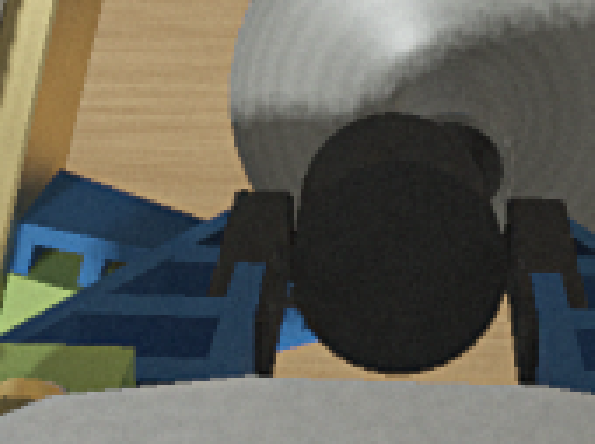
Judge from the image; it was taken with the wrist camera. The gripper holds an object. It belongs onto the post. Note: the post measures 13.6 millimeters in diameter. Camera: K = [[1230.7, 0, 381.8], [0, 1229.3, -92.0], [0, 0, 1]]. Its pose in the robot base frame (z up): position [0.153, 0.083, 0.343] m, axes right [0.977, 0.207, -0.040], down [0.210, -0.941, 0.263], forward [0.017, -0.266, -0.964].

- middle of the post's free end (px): x=452, y=170
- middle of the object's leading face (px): x=393, y=203
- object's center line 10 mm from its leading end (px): x=396, y=235
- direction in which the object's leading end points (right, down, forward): [-0.02, -0.06, 1.00]
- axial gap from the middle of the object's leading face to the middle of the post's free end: 10 mm
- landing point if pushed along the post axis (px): x=394, y=163
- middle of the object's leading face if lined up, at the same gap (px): x=455, y=210
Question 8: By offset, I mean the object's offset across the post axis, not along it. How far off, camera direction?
1 mm too close to the camera.
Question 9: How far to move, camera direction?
1 mm away from the camera.
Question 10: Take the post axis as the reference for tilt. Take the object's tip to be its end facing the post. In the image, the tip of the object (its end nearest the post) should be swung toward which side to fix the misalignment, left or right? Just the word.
right
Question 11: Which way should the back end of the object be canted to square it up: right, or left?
It should be canted left.
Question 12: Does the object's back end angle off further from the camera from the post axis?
no
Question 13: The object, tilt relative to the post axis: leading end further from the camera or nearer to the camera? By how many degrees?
9° further
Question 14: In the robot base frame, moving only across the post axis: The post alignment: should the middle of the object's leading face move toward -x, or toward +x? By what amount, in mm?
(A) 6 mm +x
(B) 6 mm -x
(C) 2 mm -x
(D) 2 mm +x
A
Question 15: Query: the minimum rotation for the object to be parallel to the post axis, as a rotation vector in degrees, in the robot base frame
[10, -1, 0]
